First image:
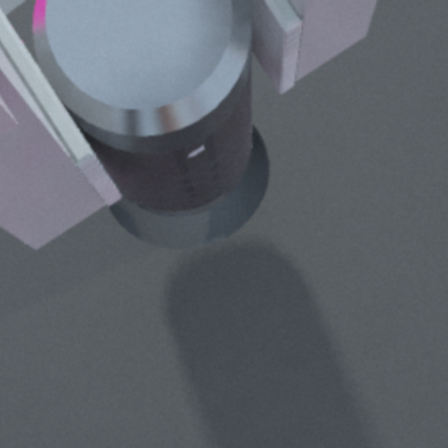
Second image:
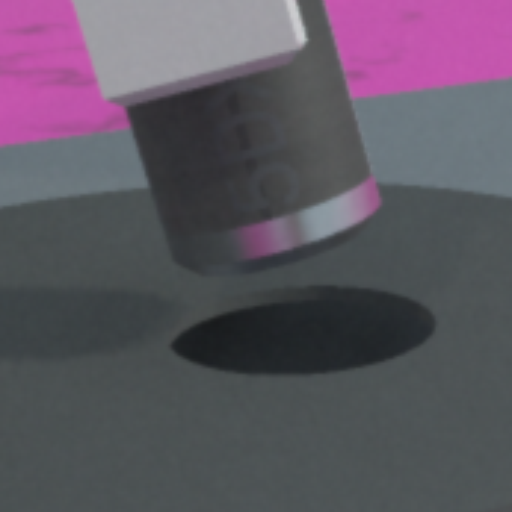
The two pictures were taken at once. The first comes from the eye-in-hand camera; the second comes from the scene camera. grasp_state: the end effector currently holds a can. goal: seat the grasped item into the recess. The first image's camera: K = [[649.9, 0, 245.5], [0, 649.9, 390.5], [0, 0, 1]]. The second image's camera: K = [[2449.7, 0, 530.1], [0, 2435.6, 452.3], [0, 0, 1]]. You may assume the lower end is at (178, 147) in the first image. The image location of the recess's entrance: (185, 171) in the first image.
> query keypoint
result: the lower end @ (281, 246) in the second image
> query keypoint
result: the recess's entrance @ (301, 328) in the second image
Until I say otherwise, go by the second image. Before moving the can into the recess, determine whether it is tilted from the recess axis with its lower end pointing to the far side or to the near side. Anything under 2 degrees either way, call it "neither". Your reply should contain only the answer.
Near side

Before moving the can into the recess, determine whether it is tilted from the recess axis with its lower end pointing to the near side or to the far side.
Near side

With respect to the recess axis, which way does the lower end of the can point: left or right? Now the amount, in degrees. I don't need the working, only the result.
12 degrees right

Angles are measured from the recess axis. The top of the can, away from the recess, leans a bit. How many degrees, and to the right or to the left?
12° to the left

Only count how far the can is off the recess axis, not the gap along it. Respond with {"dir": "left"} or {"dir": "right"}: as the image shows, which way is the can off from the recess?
{"dir": "left"}
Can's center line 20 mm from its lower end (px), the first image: (161, 89)
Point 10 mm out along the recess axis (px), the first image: (175, 136)
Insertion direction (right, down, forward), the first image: [0.06, 0.23, 0.97]
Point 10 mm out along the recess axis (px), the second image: (296, 243)
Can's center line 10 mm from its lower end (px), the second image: (256, 160)
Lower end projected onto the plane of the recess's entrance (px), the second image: (287, 327)
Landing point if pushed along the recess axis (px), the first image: (187, 179)
